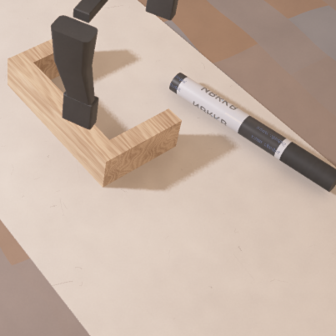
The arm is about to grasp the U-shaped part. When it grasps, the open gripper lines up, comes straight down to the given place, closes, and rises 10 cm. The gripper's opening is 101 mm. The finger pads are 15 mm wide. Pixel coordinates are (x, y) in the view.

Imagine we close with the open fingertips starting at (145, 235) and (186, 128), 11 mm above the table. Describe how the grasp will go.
A finger catches its edge, and pushes it aside.
